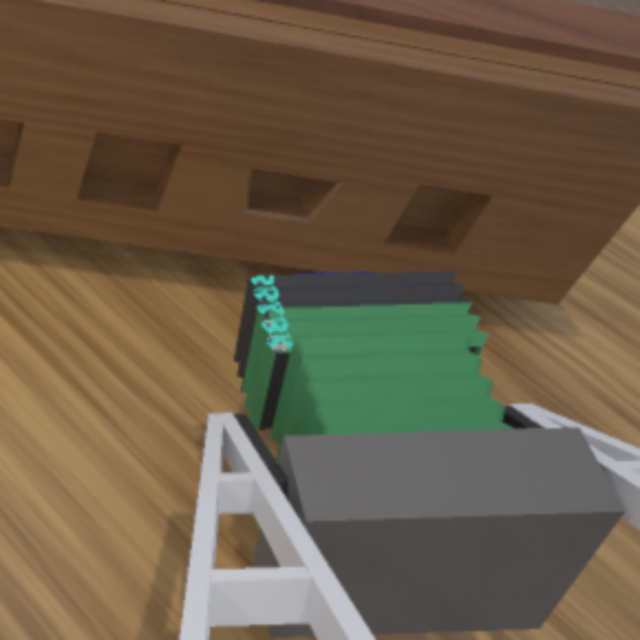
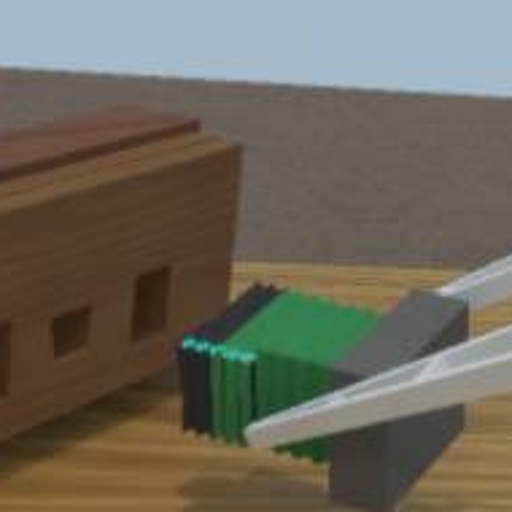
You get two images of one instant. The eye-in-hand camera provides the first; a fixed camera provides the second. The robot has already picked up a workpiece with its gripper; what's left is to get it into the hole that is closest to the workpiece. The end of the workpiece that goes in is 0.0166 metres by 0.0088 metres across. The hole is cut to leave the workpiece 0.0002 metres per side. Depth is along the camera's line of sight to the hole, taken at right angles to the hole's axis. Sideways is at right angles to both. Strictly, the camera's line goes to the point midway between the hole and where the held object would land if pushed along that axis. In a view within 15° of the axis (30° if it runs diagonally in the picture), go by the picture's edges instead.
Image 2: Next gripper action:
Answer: Turn the workpiece 13° clockwise, as seen from its rear end. Shift the workpiece 3.1 mm down in the image and 1.2 mm farther from the camera. Then push it straight in.
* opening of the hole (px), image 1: (286, 197)
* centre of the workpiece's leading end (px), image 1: (329, 286)
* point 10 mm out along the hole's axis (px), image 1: (298, 231)
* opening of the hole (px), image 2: (73, 333)
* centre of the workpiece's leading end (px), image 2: (190, 347)
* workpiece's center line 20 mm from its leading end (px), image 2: (278, 369)
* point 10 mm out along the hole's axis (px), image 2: (115, 344)
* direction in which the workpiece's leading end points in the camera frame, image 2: [-0.88, -0.22, 0.42]
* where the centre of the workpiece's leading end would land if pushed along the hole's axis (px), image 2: (74, 318)
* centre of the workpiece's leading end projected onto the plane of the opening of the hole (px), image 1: (292, 183)
